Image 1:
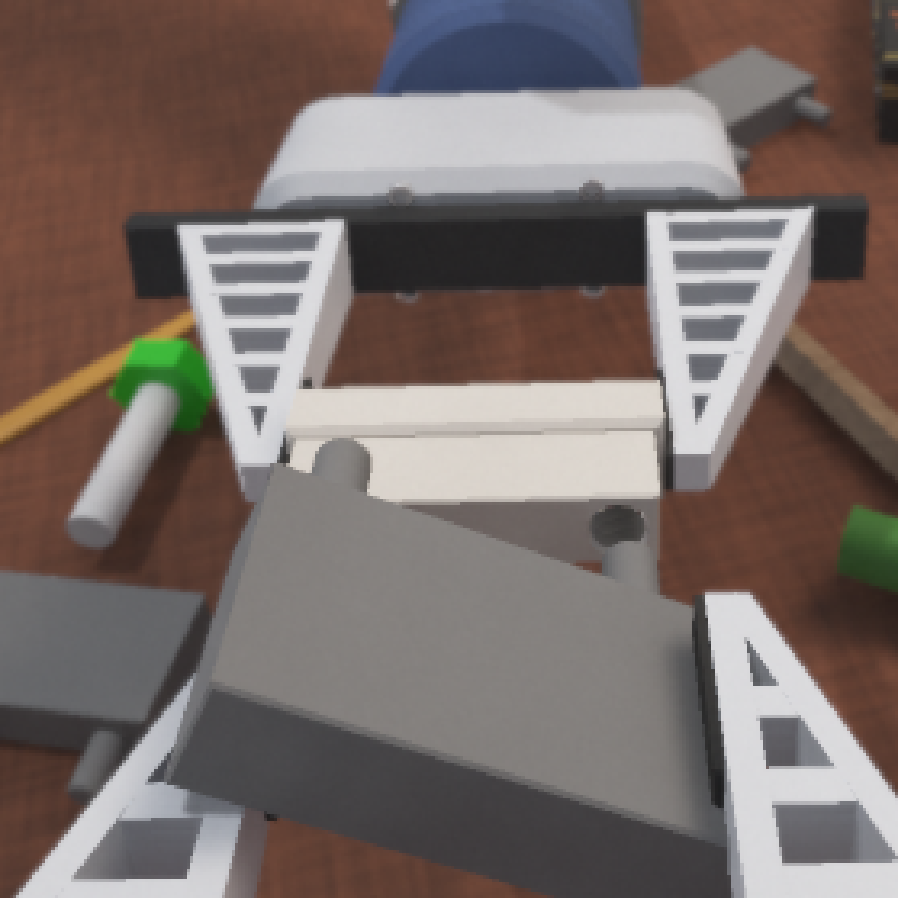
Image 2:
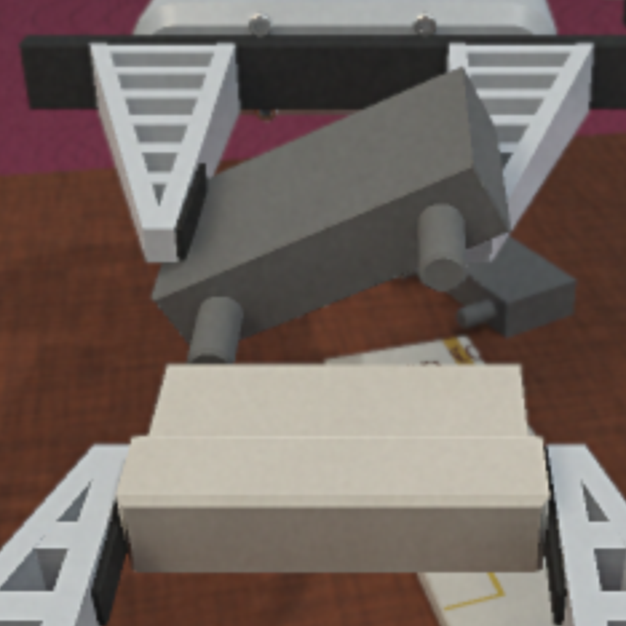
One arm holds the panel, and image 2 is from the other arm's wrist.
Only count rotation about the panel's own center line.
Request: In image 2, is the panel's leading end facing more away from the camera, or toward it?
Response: toward
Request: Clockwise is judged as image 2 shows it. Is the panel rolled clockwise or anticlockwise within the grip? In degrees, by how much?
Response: anticlockwise, 26.5°
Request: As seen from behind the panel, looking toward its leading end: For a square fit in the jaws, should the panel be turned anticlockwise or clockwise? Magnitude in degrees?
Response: anticlockwise, 26.5°
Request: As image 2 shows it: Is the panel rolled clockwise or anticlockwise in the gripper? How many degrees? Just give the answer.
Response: anticlockwise, 26.5°
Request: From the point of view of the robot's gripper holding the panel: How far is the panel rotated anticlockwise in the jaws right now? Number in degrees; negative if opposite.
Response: -26.5
